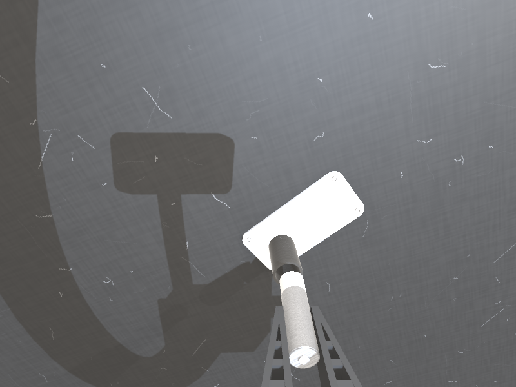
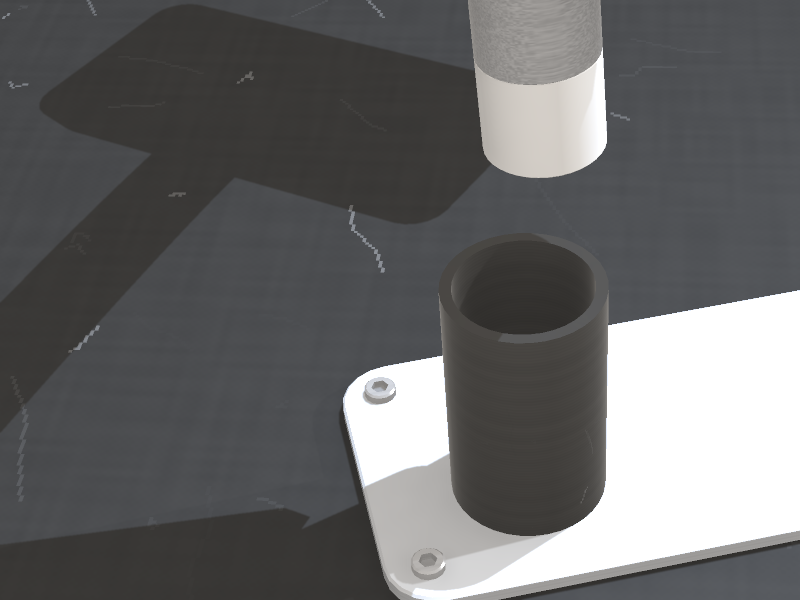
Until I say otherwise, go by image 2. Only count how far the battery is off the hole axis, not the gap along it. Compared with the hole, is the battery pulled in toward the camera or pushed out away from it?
Pushed out

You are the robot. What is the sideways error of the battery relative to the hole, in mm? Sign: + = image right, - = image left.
+3 mm

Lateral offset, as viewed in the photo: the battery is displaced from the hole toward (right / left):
Right

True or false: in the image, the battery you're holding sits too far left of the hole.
False

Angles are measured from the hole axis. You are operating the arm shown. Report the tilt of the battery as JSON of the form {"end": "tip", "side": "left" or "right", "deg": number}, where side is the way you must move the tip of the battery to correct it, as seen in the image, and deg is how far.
{"end": "tip", "side": "left", "deg": 3}
